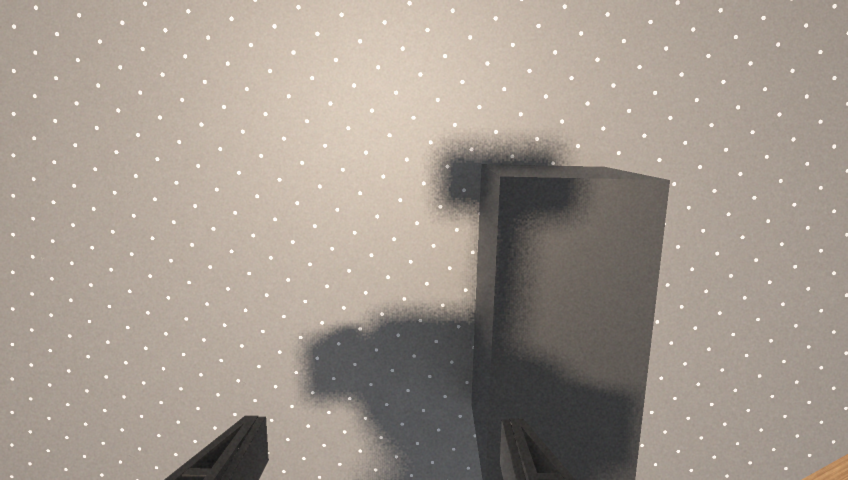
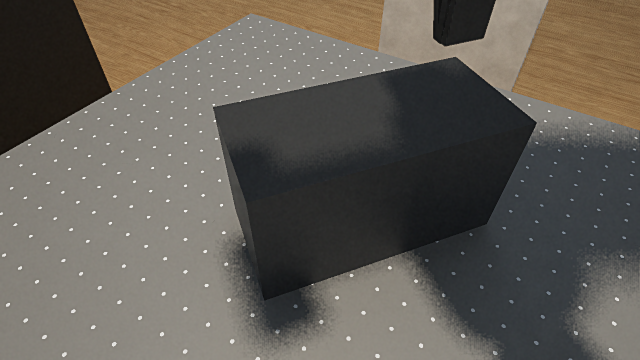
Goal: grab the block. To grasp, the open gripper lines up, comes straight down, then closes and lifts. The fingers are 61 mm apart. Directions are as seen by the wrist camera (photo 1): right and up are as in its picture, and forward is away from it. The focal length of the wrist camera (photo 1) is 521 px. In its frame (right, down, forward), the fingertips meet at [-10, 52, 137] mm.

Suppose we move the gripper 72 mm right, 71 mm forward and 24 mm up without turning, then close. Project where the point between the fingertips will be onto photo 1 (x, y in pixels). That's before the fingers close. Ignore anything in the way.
[579, 311]

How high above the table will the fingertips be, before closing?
29 mm

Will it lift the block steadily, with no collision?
No.

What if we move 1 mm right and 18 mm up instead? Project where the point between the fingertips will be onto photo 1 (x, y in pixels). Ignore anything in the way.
[386, 372]

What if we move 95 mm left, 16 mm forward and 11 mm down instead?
[63, 457]

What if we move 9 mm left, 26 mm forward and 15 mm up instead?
[362, 360]
